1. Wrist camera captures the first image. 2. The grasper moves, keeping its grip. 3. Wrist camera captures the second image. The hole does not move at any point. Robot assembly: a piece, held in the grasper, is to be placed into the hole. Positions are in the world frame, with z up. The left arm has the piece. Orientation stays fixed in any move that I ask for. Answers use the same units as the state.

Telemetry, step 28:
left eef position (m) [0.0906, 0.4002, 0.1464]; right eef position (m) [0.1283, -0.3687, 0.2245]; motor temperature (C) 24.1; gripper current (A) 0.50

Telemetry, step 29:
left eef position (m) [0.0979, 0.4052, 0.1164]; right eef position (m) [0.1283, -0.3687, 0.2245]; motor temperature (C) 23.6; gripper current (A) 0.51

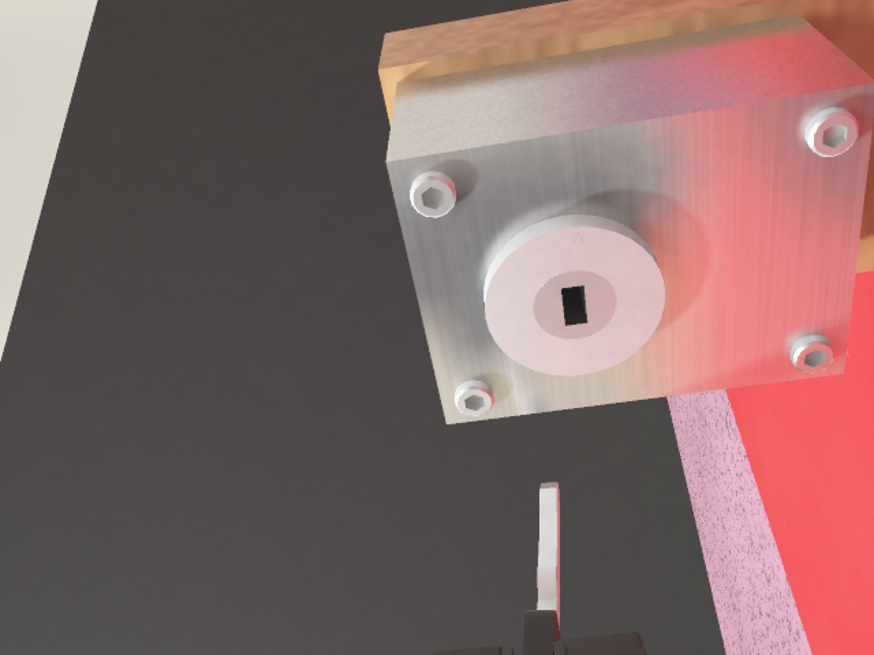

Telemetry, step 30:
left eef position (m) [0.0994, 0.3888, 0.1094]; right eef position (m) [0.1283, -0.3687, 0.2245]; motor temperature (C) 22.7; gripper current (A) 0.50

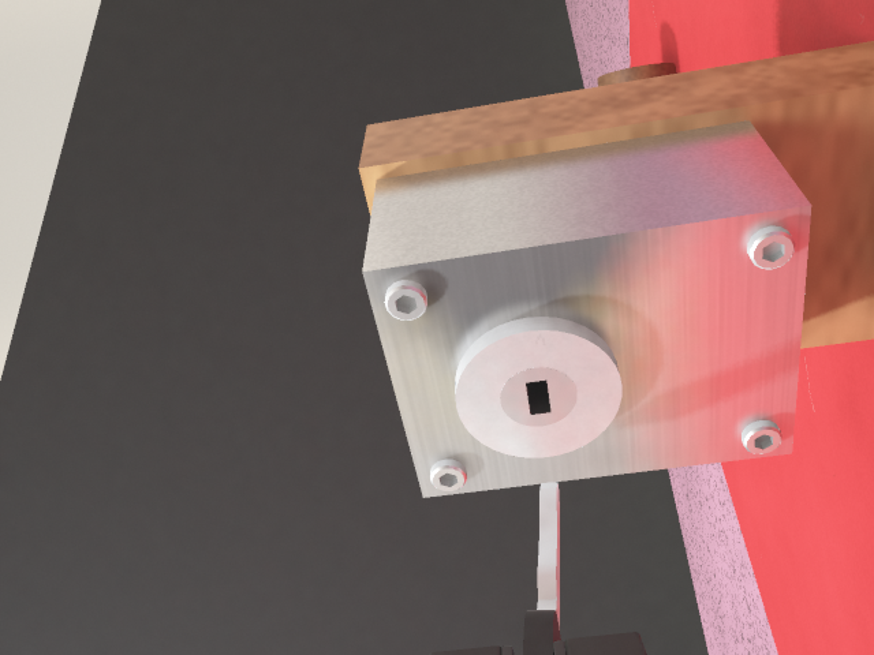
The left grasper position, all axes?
[0.0994, 0.3888, 0.1094]
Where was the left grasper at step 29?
[0.0979, 0.4052, 0.1164]
